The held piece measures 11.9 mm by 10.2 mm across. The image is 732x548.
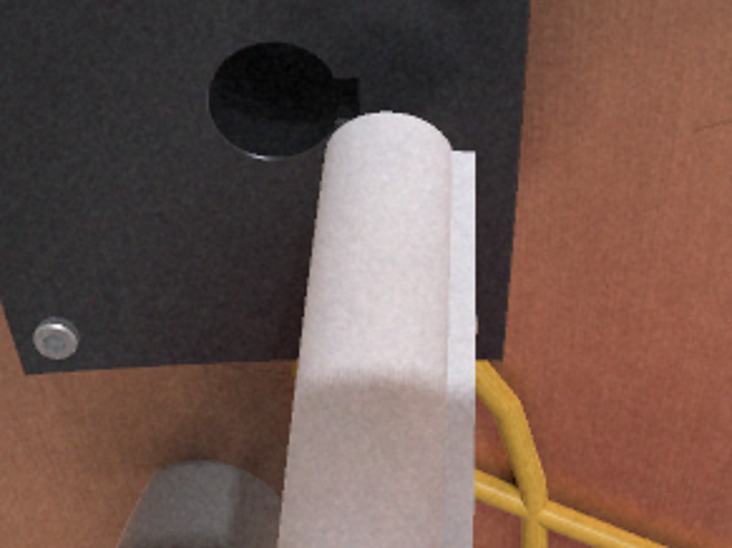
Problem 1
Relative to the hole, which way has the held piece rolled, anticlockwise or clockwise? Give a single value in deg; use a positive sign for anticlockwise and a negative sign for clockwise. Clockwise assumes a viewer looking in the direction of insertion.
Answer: -1.5
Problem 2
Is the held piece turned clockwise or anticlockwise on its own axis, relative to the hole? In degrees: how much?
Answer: Clockwise, 1.5°
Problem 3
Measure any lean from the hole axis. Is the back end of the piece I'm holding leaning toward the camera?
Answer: No.
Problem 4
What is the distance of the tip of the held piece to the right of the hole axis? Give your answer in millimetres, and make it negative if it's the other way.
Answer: +10.3
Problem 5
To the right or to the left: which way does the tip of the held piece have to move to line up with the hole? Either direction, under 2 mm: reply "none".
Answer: Left
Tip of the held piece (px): [389, 159]
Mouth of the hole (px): [273, 102]
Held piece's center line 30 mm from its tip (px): [366, 472]
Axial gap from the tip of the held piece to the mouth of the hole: 10.4 mm
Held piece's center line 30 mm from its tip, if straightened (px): [383, 388]
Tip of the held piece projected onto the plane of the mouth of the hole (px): [390, 111]
